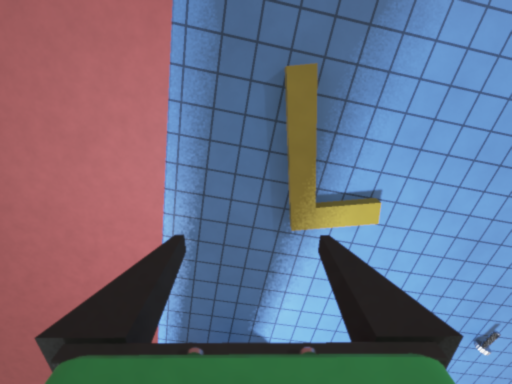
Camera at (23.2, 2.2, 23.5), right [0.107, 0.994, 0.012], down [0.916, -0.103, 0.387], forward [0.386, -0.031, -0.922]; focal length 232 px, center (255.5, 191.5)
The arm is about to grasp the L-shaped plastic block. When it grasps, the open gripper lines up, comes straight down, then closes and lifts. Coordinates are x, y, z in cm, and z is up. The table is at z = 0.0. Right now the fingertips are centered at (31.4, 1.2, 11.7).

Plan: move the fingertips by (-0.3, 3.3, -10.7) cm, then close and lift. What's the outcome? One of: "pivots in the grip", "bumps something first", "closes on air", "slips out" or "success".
success

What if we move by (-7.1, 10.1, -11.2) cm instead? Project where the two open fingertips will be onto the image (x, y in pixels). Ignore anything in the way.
(309, 95) and (397, 96)

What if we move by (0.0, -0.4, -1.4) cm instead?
(185, 231) and (307, 231)
